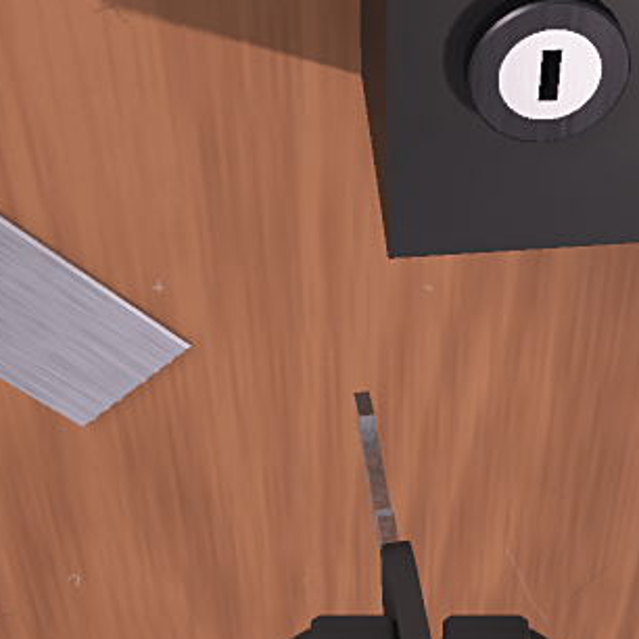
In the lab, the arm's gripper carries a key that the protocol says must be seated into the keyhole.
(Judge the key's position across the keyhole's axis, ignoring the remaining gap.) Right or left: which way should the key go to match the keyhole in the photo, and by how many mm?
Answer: Right, 32 mm

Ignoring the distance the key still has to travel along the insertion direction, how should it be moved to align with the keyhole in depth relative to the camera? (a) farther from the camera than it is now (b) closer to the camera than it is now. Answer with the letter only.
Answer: b

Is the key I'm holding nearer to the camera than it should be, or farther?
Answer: It's farther than it should be.

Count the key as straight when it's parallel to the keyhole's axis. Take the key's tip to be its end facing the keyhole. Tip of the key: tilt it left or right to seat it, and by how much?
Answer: Right by 3°

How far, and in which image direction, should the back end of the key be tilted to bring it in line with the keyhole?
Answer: 3° to the left

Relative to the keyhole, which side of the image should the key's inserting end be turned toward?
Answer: Right

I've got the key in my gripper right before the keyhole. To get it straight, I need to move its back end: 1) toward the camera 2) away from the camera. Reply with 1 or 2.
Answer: 1
